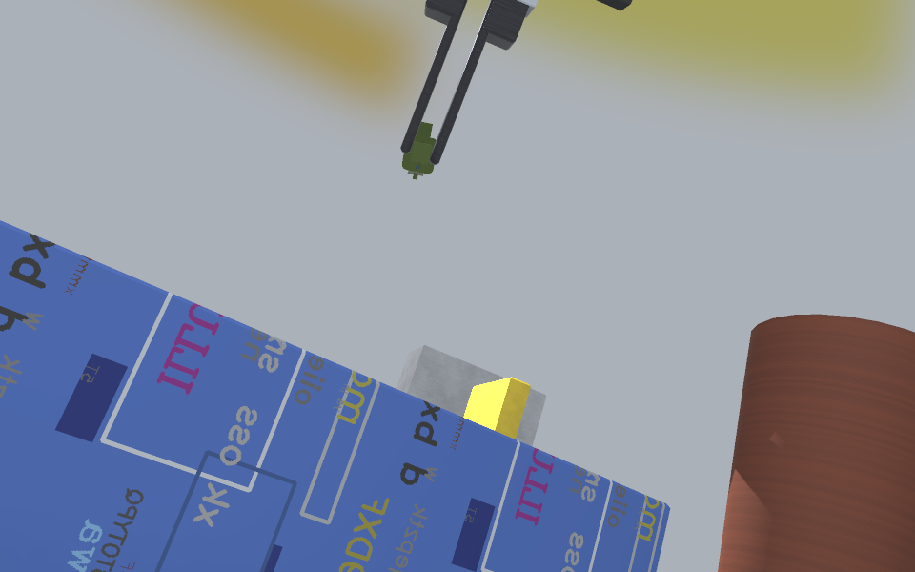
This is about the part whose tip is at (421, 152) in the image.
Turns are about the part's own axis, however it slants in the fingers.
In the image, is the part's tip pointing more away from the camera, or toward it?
Toward

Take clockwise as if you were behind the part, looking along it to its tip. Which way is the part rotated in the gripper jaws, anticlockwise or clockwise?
Clockwise
